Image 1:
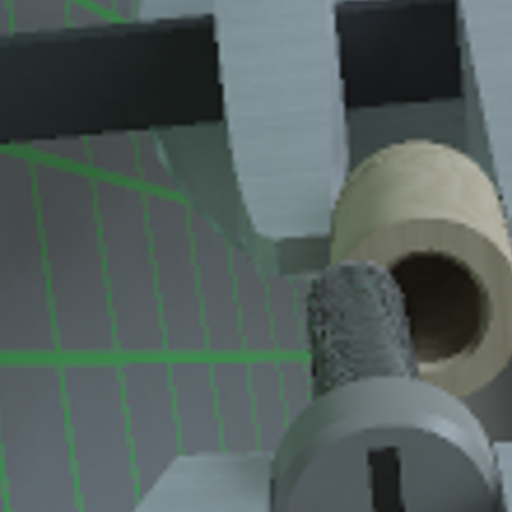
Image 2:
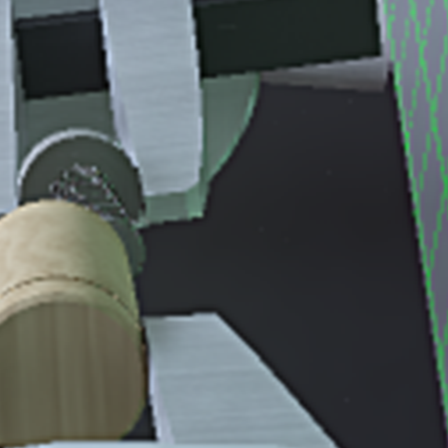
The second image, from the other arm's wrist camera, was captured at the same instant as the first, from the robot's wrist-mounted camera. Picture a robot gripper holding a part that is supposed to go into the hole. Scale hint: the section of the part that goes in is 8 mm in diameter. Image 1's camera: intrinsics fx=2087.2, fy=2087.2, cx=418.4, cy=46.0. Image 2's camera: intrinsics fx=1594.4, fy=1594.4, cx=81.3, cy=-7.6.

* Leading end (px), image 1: (353,302)
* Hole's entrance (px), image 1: (426,311)
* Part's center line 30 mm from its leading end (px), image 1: (383,480)
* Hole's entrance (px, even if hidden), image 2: (51,275)
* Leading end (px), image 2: (107,254)
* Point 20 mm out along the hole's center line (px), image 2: (48,214)
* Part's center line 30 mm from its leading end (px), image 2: (81,196)
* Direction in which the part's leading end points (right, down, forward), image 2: [0.09, 0.07, -0.99]
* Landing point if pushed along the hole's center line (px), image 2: (107,256)
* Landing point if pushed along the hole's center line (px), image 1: (353,300)
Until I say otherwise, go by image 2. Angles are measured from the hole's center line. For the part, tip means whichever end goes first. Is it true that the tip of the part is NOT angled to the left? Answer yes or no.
yes
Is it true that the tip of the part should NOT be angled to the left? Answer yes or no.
no
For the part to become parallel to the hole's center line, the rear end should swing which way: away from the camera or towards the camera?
Towards
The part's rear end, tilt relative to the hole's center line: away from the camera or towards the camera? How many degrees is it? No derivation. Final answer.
Away, 6°
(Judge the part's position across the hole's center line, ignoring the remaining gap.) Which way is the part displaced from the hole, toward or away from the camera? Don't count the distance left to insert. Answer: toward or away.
toward
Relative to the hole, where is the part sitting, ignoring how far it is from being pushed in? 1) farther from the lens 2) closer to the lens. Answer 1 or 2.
2
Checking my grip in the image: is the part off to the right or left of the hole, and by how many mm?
Right, 6 mm
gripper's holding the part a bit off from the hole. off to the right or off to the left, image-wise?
to the right
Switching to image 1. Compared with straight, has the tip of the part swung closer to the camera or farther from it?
closer
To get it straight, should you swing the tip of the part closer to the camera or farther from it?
farther
